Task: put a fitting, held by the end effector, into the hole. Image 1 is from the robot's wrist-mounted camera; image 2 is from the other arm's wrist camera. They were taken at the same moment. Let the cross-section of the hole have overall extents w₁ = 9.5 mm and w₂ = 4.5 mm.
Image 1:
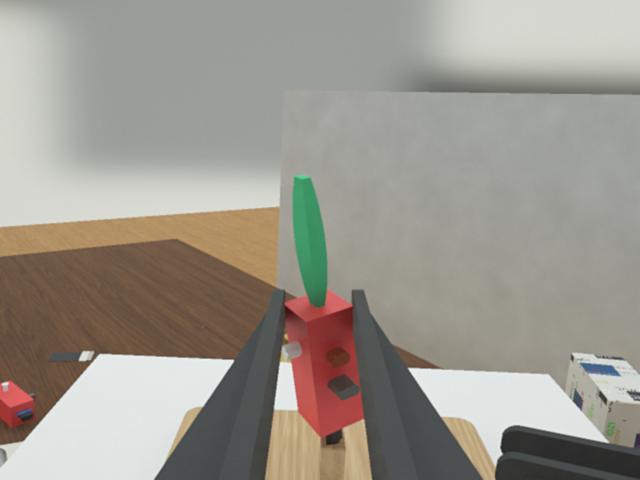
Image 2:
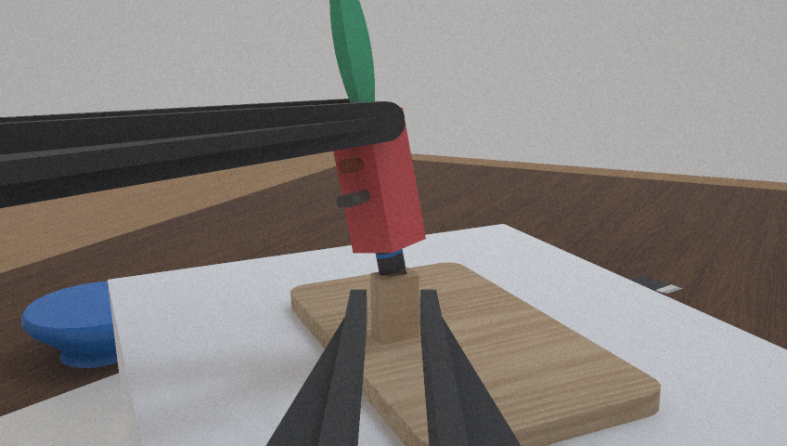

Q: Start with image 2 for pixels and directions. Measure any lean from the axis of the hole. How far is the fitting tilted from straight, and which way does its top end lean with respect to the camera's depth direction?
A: 6.1 degrees, top end away from the camera
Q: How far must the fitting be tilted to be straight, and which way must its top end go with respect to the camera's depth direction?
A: 6.1 degrees, top end toward the camera
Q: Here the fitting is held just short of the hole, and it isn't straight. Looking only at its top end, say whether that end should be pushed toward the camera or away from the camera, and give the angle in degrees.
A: Toward the camera, 6.1°
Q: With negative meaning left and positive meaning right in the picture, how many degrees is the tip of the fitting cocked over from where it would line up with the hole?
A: 9.2°
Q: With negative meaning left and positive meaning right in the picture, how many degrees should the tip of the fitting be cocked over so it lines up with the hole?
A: -9.2°
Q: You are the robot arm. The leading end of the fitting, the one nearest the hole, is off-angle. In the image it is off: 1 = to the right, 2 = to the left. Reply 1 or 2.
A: 1
